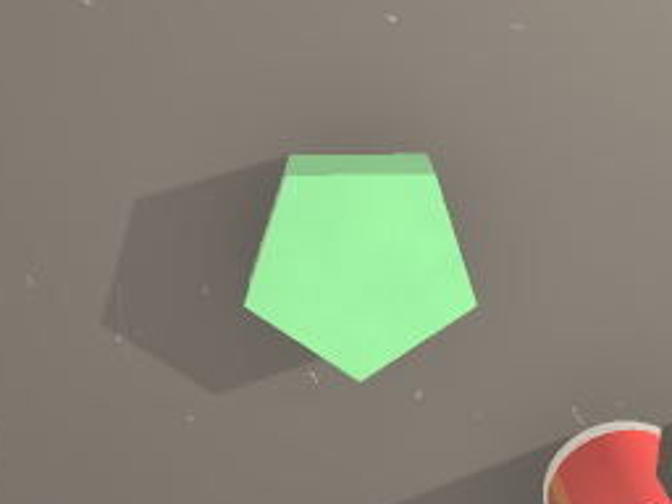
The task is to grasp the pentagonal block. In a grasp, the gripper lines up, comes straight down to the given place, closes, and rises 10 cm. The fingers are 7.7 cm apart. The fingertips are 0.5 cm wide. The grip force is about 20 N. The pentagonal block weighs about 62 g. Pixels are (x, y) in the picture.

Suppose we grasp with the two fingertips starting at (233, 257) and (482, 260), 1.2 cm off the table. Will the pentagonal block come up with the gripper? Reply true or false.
true
